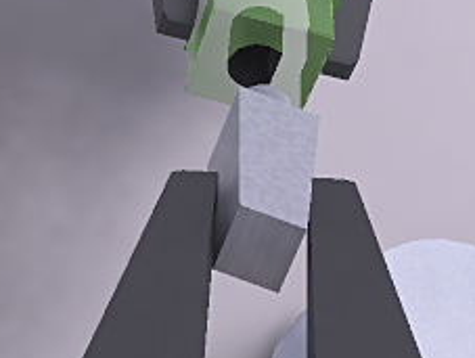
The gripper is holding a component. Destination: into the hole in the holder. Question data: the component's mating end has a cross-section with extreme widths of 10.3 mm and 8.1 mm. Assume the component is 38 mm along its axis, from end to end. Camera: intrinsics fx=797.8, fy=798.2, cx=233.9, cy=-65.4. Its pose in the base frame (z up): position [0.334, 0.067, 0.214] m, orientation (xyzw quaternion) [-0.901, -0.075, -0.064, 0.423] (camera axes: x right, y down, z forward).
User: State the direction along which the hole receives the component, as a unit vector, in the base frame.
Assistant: [0.00, 1.00, -0.10]

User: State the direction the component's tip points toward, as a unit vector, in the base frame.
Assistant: [0.06, 0.89, -0.45]

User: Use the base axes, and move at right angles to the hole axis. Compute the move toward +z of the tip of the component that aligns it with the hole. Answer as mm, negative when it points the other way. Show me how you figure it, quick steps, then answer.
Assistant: Move to the right ≈ -1.4 mm, along [0.99, 0.02, 0.17]
Move away from the viewer ≈ -1.0 mm, along [0.17, -0.09, -0.98]
z: -1.4 × 0.17 + -1.0 × -0.98 = 0.7 mm
Answer: 0.7

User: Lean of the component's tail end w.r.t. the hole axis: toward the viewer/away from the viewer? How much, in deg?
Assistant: Toward, 22°

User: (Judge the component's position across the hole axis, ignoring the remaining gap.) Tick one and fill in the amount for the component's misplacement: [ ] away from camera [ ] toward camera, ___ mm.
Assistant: Away from camera, 1.0 mm

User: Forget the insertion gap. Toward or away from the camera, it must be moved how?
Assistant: Toward the camera

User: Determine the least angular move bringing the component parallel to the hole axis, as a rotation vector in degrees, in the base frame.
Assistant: [21, 0, 3]

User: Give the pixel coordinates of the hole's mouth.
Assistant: [257, 67]

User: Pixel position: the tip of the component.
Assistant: [263, 112]

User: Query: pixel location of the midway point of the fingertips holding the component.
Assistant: [262, 183]

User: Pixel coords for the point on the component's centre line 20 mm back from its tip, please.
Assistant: [261, 173]

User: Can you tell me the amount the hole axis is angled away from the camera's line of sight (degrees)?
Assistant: 43°

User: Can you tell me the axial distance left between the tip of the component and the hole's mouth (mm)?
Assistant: 9.4 mm

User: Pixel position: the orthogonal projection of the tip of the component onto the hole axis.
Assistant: [255, 107]

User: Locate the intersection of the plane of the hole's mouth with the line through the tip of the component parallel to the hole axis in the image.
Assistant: [265, 72]
